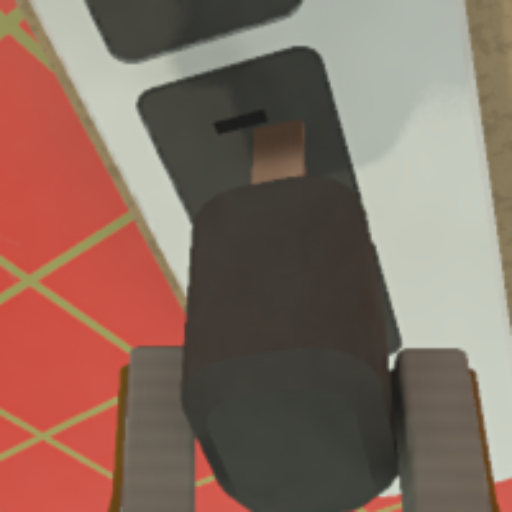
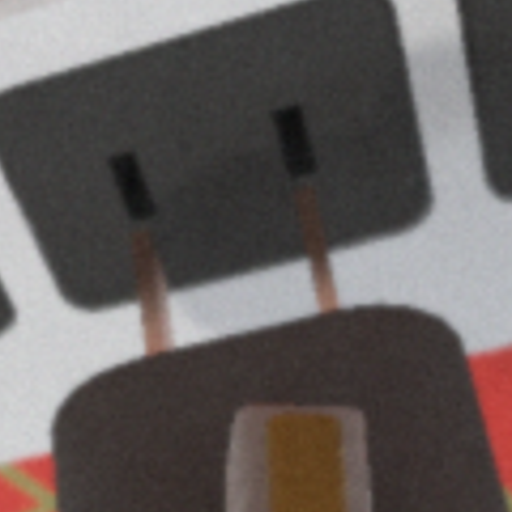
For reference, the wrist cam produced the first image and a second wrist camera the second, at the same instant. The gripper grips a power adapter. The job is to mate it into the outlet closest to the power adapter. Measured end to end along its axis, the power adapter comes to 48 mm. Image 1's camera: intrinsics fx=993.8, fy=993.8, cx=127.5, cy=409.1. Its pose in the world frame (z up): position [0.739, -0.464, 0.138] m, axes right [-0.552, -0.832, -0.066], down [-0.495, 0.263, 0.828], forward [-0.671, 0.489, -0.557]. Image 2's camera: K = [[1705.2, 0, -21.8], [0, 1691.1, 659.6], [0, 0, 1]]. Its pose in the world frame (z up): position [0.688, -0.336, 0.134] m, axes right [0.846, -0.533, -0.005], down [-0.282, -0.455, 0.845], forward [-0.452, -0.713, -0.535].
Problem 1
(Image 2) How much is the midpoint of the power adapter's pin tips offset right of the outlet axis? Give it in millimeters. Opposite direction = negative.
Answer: 0.6
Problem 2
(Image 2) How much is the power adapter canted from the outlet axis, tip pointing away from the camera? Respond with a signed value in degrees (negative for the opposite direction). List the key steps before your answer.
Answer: If it were straight, the power adapter would be seen about 44° from end-on
It's seen about 44° from end-on
Its tail end leans 44 - 44 = 0°
Answer: 0
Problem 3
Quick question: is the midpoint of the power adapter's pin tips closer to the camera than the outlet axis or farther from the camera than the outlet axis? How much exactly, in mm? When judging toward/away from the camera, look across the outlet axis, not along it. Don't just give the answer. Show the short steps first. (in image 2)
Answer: Image 2: tip at (227, 235), outlet at (212, 165)
Image 1: tip at (288, 164), outlet at (253, 157)
Let g be the gap along the axis, d the offset away from image 2's camera, and s the offset to the right in image 2
s ≈ 0.6 mm
In image 2 it looks 5.4 mm out along the axis: 0.67 g + 0.75 d = 5.4
In image 1 it looks 4.6 mm across the axis (right is positive): 0.99 d - 0.11 s = 4.6
Solving: g = 2.8 mm, d = 4.7 mm
Answer: 4.7 mm farther
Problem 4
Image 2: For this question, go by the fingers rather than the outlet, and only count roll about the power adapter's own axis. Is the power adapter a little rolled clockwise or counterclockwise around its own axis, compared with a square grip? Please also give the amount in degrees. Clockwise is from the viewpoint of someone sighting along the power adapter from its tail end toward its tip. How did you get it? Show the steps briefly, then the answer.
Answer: Across its tip, its midline runs from (138, 258) to (318, 211)
Square in the fingers, that would run from (136, 239) to (318, 230)
So it's rolled about 16° counterclockwise
Answer: 16 degrees counterclockwise
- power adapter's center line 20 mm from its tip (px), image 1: (290, 271)
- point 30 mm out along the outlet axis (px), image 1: (255, 328)
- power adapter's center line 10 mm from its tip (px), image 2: (243, 327)
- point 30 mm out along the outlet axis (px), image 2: (243, 469)
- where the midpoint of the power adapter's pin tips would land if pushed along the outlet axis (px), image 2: (224, 209)
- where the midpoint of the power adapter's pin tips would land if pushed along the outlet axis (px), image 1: (287, 149)
